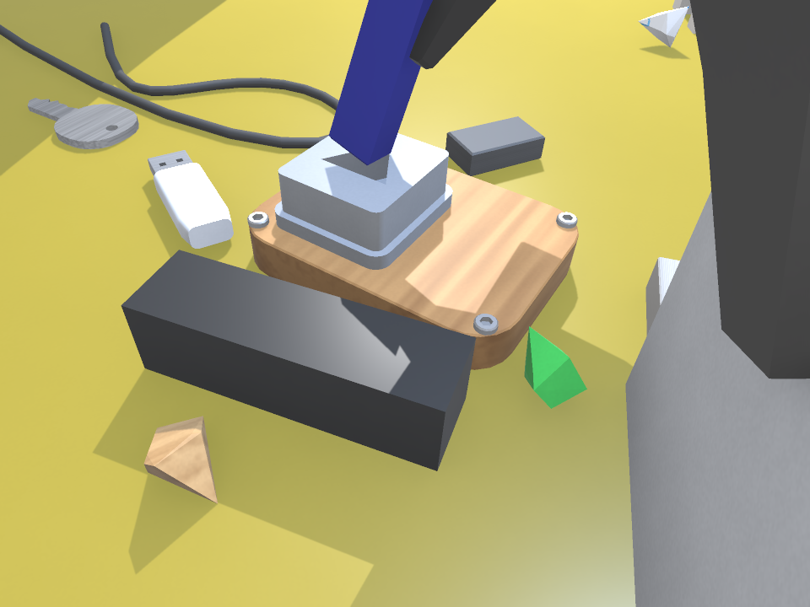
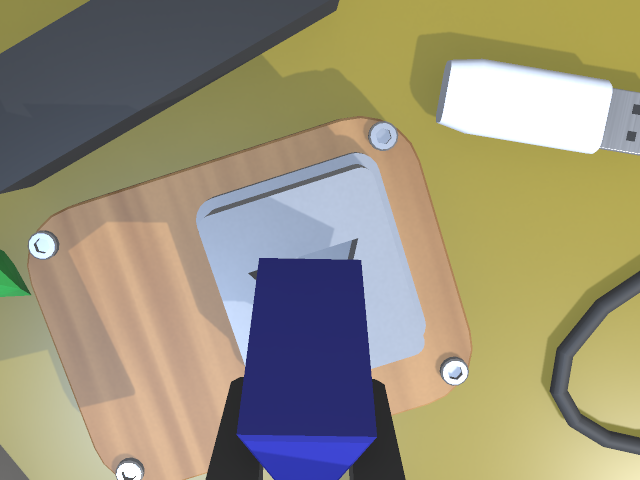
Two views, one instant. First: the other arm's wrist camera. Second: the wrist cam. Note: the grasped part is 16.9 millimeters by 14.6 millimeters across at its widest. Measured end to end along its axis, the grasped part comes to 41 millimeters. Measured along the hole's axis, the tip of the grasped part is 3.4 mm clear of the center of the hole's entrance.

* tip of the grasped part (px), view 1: (362, 152)
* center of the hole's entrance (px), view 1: (365, 161)
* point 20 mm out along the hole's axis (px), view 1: (365, 87)
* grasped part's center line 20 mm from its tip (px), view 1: (387, 74)
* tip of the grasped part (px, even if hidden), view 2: (309, 281)
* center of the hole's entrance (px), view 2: (313, 286)
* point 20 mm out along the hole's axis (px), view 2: (314, 315)
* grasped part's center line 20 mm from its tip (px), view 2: (308, 357)
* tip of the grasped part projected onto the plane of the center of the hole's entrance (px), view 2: (309, 277)
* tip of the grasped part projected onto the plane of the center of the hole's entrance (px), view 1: (362, 164)
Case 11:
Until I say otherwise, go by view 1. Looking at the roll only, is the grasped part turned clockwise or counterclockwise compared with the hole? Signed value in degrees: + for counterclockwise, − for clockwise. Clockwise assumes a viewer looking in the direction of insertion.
-18.7
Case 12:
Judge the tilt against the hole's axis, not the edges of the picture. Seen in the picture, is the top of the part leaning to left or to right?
right
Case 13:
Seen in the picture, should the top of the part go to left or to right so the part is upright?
left
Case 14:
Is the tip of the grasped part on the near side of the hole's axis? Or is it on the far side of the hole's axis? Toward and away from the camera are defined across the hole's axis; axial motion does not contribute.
near side
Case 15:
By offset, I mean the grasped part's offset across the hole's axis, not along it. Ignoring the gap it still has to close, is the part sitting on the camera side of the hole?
Yes
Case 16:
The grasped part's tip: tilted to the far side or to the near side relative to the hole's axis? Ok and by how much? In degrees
12.8 degrees to the near side
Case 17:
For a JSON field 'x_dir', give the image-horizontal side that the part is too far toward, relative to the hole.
left
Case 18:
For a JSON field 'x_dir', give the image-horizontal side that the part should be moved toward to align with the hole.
right
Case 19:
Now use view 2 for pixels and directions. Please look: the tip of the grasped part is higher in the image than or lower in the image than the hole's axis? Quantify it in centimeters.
0.16 cm higher
